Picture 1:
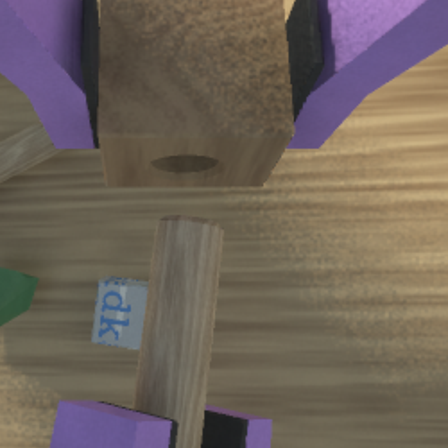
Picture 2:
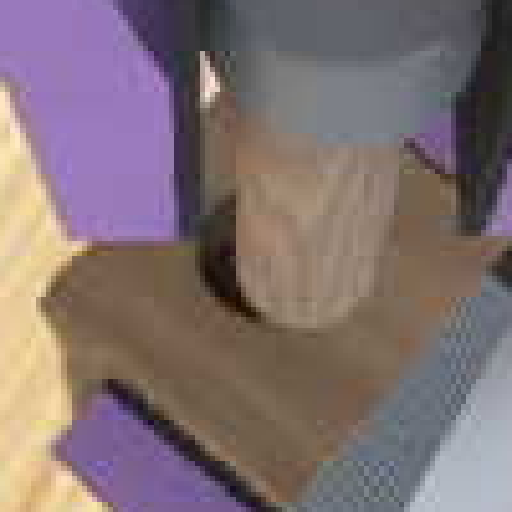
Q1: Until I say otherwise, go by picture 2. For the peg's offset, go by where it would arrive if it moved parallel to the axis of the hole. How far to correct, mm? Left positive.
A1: 3 mm
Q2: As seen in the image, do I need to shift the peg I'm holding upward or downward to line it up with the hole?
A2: upward
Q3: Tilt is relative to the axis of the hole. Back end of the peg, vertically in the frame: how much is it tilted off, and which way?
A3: 10°, up
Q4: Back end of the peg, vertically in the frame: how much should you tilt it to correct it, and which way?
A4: 10°, down
